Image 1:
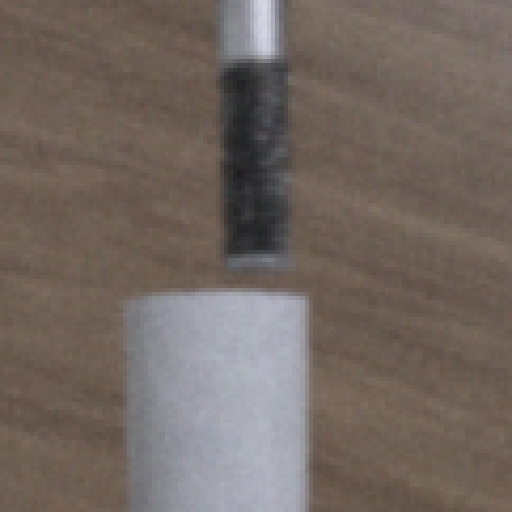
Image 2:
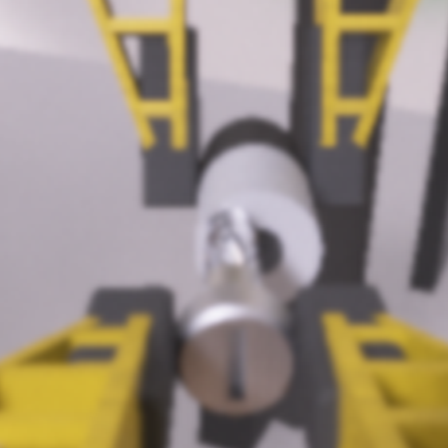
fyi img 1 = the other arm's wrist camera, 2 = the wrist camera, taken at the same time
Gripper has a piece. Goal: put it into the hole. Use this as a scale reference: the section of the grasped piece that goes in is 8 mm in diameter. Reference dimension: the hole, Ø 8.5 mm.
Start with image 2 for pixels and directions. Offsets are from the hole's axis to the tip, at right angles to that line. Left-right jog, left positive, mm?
-4 mm
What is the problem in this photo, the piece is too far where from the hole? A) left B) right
A
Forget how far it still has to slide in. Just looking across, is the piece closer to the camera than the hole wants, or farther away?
closer
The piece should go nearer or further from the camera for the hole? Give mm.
Further, 6 mm.
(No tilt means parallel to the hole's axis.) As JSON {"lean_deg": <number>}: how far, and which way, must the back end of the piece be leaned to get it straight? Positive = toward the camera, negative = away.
{"lean_deg": 2}
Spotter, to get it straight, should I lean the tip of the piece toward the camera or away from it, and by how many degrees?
Away from the camera, 2°
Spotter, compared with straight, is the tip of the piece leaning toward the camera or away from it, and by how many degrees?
Toward the camera, 2°
